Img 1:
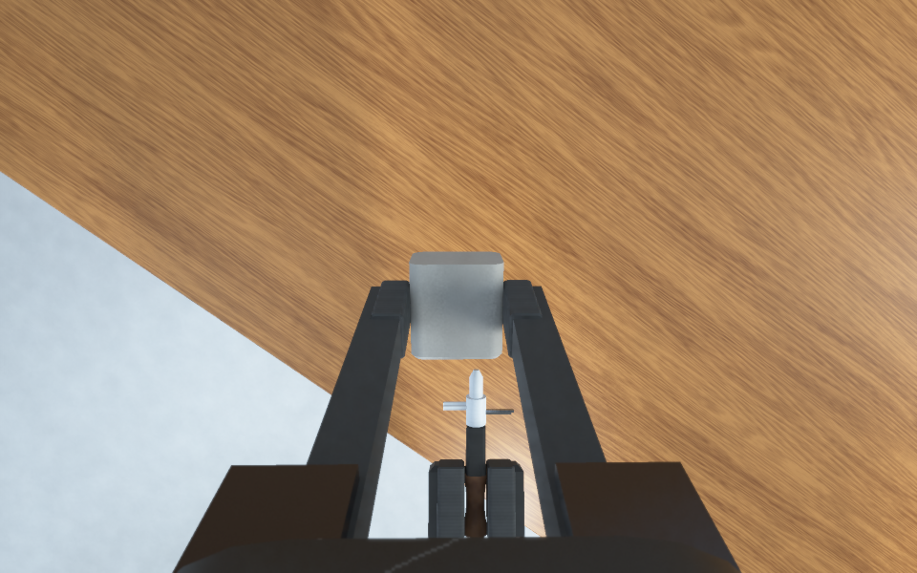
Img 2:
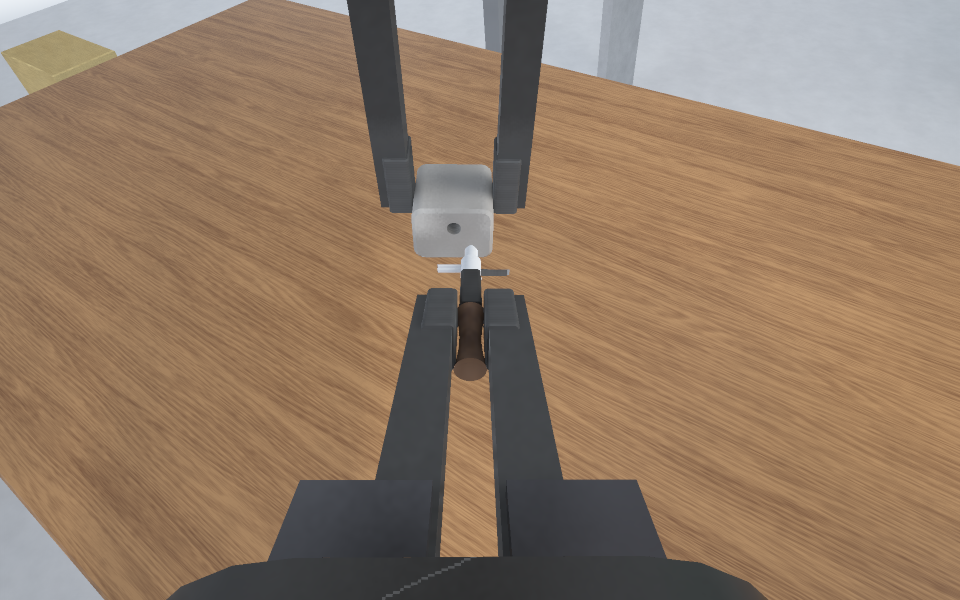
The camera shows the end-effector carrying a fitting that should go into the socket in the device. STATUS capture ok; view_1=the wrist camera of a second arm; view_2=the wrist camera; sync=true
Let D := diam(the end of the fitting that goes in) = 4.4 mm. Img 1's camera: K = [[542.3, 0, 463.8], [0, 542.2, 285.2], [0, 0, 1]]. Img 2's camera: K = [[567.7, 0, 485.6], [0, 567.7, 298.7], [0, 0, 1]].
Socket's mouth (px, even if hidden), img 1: (458, 351)
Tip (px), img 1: (476, 369)
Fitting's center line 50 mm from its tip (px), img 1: (475, 508)
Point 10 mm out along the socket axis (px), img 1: (458, 380)
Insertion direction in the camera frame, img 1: [0.00, -0.97, -0.24]
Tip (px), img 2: (470, 247)
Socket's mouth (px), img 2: (453, 228)
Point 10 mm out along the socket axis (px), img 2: (453, 246)
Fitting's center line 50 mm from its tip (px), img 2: (470, 347)
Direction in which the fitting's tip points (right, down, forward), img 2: [-0.02, -0.63, 0.77]
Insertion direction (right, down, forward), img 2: [-0.02, -0.70, 0.72]
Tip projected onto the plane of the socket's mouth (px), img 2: (470, 234)
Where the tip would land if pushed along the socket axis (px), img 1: (476, 349)
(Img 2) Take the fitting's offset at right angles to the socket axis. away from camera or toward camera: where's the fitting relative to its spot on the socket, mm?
away from camera, 2.4 mm
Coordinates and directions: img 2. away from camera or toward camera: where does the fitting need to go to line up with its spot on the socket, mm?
toward camera, 2.4 mm
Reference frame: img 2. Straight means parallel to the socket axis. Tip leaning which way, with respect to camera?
Away from the camera.
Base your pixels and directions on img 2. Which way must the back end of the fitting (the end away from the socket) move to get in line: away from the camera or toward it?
Away from the camera
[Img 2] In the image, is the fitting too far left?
No
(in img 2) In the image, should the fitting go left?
Yes
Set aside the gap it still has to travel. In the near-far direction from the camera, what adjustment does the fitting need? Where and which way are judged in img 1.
Move it nearer the camera.
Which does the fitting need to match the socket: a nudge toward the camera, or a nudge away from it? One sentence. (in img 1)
It needs a nudge toward the camera.
